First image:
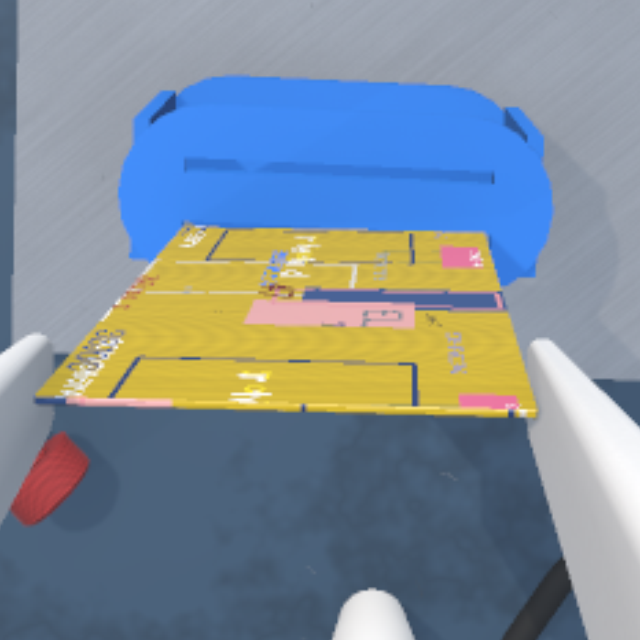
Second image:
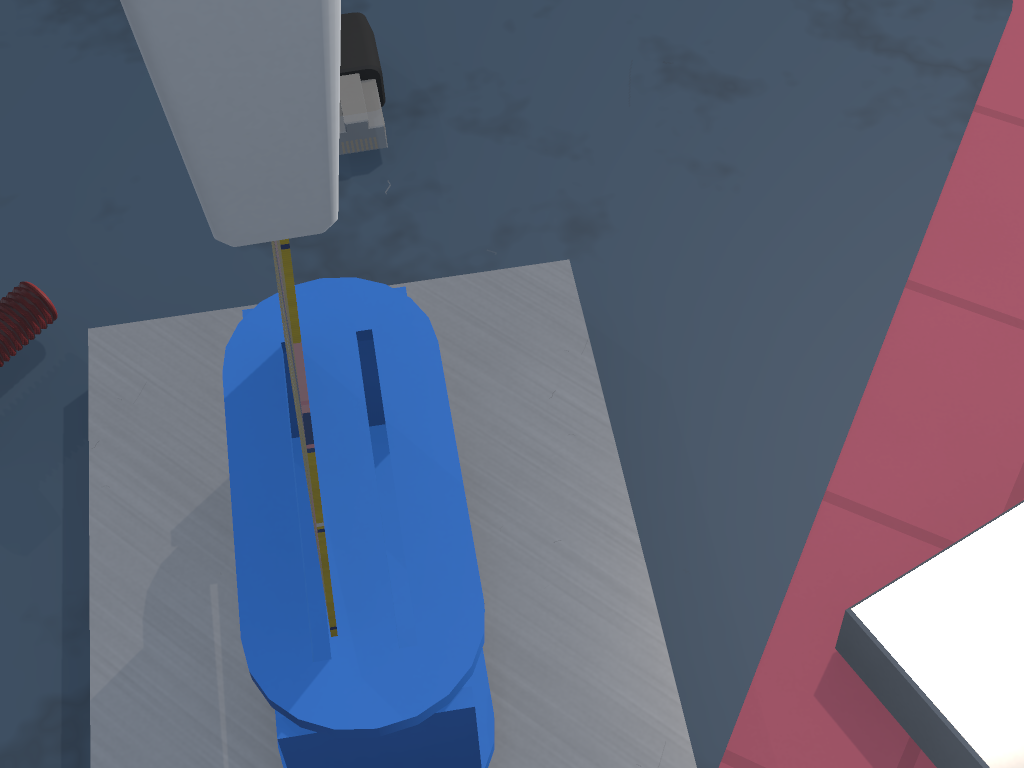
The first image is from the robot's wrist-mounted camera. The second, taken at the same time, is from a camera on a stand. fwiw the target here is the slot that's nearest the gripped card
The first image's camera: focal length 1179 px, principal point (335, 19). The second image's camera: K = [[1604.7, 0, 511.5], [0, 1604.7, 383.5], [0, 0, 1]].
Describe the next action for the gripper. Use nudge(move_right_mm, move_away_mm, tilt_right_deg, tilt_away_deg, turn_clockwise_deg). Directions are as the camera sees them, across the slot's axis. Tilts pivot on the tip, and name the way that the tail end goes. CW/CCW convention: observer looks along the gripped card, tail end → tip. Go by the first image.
nudge(0.7, 1.0, 3, 3, 2)

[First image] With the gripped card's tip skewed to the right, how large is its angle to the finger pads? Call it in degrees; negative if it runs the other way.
+2
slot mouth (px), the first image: (336, 234)
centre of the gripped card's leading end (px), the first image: (332, 231)
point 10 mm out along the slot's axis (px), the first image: (335, 251)
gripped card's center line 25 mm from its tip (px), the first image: (322, 266)
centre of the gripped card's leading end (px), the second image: (309, 478)
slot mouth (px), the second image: (304, 489)
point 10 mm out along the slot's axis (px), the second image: (294, 449)
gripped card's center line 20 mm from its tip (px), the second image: (297, 387)
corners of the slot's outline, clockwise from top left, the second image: (280, 342), (297, 340), (331, 659), (312, 662)
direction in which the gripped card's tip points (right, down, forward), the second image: [-0.02, 0.65, 0.76]
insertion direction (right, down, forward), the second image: [0.03, 0.61, 0.80]
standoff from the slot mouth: 2 mm
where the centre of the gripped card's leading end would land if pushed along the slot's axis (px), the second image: (310, 484)
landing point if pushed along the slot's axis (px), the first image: (332, 229)

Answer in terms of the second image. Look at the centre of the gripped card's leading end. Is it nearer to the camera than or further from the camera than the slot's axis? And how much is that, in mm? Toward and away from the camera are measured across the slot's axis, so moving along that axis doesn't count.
1 mm further

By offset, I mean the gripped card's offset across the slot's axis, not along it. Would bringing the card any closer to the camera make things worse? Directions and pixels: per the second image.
No
